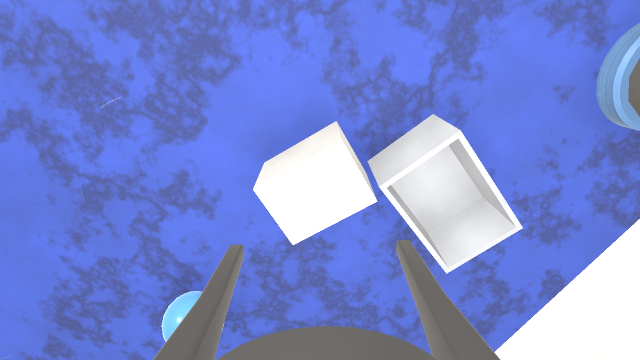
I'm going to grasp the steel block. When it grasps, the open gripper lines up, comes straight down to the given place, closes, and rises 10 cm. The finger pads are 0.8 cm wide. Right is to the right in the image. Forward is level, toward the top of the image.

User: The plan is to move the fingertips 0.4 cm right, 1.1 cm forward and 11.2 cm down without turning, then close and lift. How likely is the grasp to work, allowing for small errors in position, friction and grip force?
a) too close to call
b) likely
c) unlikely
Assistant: c

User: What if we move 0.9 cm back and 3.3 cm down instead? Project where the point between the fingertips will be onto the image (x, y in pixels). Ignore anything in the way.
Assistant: [319, 229]

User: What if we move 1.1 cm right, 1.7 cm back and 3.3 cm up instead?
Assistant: [347, 326]
